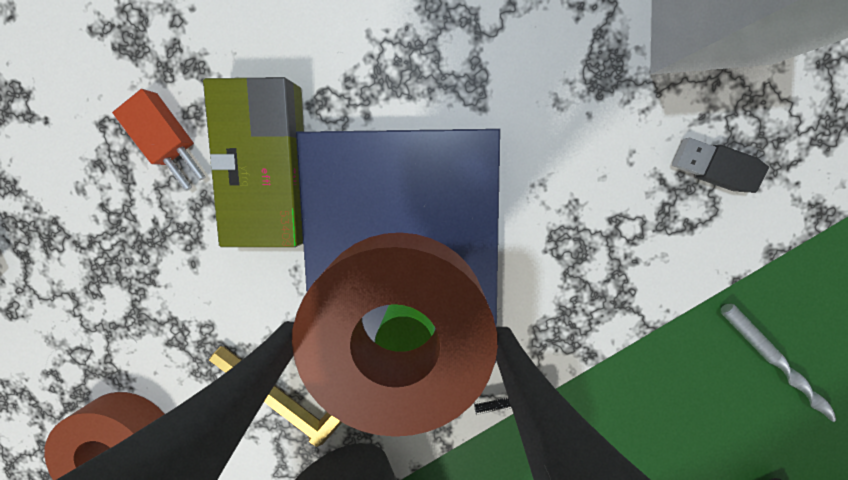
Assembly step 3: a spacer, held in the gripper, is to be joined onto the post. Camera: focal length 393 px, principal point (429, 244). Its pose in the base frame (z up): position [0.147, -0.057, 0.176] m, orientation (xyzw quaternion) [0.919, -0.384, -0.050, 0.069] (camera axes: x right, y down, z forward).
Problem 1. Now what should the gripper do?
Tilt the spacer's tail end 3° left, pivoting on its leading end. Move the spacer 3 mm right and 12 mm farther from the camera. Then push it straight on.

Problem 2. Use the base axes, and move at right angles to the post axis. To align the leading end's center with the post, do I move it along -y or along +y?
-y

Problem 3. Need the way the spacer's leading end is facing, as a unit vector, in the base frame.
[0.00, 0.07, -1.00]

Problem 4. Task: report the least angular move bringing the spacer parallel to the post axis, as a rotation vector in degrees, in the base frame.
[-4, 0, 0]

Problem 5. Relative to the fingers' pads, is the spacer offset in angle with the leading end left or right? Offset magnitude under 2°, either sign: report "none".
none
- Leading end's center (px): (400, 316)
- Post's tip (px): (403, 344)
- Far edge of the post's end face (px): (396, 370)
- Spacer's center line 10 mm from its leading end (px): (397, 331)
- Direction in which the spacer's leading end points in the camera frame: [-0.01, -0.21, 0.98]
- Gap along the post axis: 8 mm
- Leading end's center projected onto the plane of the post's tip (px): (403, 307)
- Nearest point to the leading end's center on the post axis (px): (400, 356)
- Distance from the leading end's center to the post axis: 12 mm
